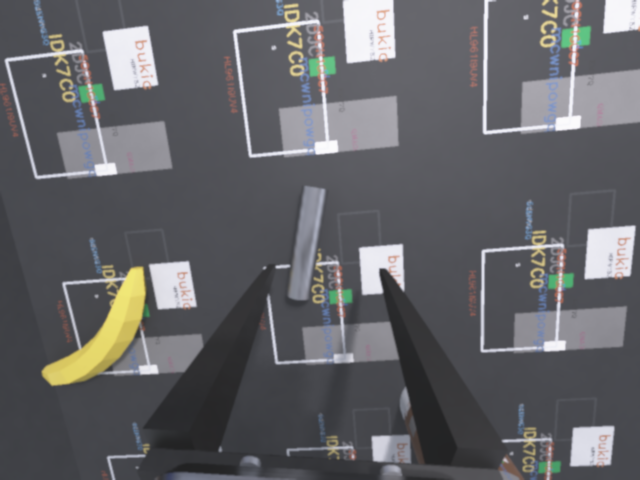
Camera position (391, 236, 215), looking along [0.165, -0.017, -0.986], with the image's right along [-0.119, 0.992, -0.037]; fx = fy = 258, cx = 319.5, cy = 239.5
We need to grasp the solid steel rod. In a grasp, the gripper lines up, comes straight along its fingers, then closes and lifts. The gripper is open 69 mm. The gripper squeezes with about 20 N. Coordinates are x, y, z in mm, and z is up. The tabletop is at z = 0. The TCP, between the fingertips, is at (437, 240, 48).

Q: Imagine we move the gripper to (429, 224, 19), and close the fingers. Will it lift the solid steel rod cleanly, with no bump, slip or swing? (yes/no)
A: no

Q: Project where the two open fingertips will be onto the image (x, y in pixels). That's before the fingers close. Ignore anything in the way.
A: (264, 243) and (353, 247)

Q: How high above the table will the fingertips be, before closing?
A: 19 mm
